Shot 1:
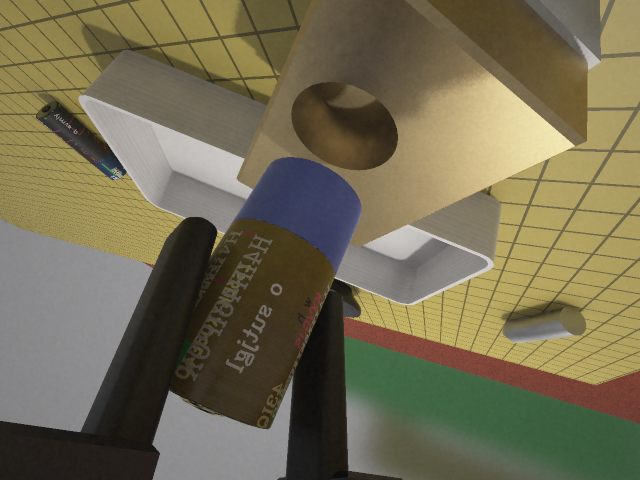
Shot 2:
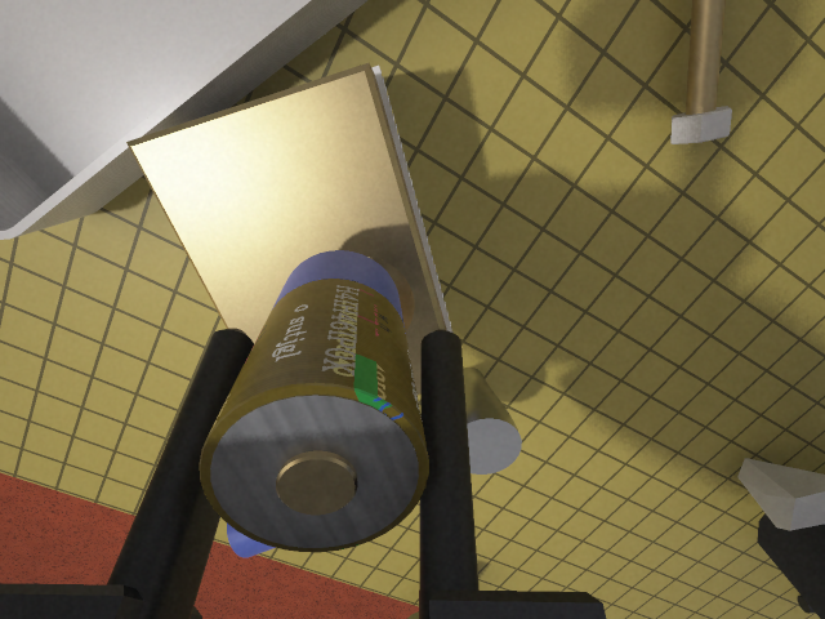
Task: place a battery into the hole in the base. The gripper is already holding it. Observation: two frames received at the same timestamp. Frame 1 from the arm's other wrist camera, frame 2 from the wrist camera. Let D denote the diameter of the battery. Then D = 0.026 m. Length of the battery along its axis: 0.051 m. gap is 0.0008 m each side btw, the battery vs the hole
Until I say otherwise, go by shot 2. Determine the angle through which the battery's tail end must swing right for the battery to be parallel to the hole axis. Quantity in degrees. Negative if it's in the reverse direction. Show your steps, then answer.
Tip at (341, 306)
50 mm back along its center line: (318, 479)
If it were straight, that would be at (287, 481)
The difference has a component of 29.3 px right
At about 8.83 px/mm, that's 29.3 / 8.83 = 3.3 mm
Its tail end leans asin(3.3 / 50) = 4° that way, so its tip points left
Final answer: -4
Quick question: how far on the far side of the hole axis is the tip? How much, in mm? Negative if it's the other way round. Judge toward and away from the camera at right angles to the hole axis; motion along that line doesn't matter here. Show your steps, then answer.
Shot 2: tip at (341, 306), hole at (362, 306)
Shot 1: tip at (313, 195), hole at (342, 132)
Let g be the gap along the axis, d the offset away from shot 2's camera, and s the offset to the right in shot 2
s ≈ -4.8 mm
In shot 2 it looks 0.9 mm out along the axis: 0.41 g + 0.91 d + 0.05 s = 0.9
In shot 1 it looks 16.5 mm out along the axis: 0.74 g - 0.48 d - 0.47 s = 16.5
Solving: g = 15.5 mm, d = -5.7 mm
Final answer: -5.7
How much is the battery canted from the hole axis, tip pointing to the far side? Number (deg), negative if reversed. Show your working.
Tip at (341, 306)
50 mm back along its center line: (318, 479)
If it were straight, that would be at (287, 481)
The difference has a component of 6.8 px to the near side
At about 6.4 px/mm, that's 6.8 / 6.4 = 1.1 mm
Its tail end leans asin(1.1 / 50) = 1° that way, so its tip points to the far side
Final answer: 1
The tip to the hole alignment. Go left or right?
Right
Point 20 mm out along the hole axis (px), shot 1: (315, 196)
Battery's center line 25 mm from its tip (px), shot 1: (267, 281)
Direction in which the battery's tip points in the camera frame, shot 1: [0.38, -0.82, 0.43]
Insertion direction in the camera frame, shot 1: [0.33, -0.85, 0.40]
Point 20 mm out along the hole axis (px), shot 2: (355, 342)
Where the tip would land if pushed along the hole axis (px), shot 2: (349, 281)
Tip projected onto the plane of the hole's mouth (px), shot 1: (333, 149)
